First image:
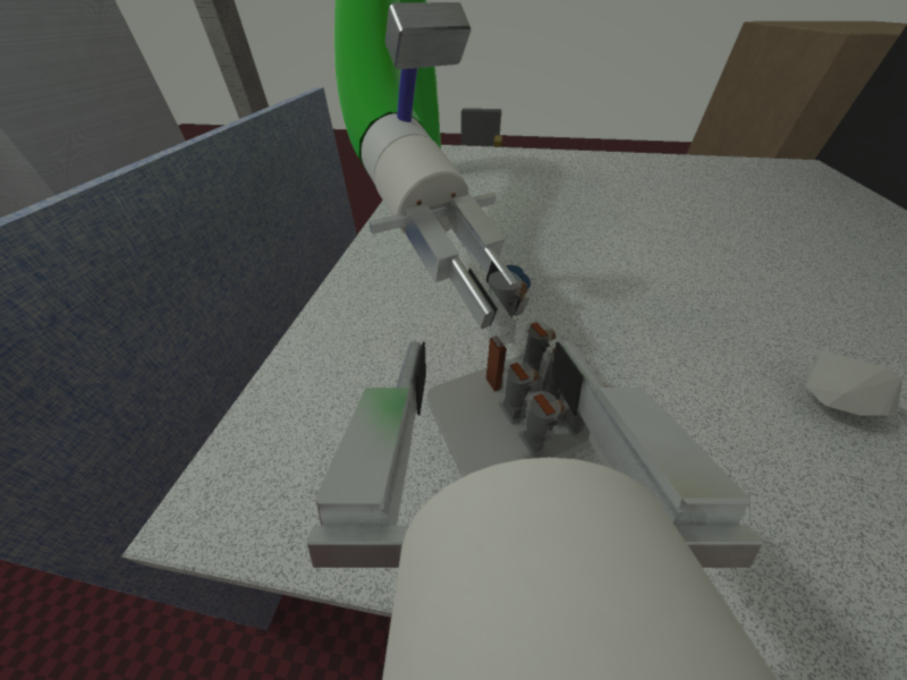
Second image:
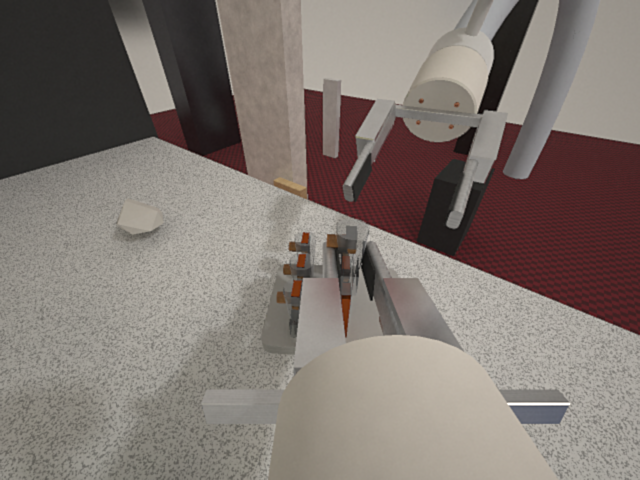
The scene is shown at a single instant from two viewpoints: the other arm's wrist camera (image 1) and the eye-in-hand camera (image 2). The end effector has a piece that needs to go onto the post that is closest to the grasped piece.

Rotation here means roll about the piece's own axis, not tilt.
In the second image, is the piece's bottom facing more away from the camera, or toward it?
Away
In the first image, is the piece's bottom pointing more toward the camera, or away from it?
Away
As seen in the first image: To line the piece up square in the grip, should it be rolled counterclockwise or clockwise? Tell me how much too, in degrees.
4 degrees counterclockwise
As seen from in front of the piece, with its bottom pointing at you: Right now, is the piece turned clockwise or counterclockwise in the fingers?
Counterclockwise
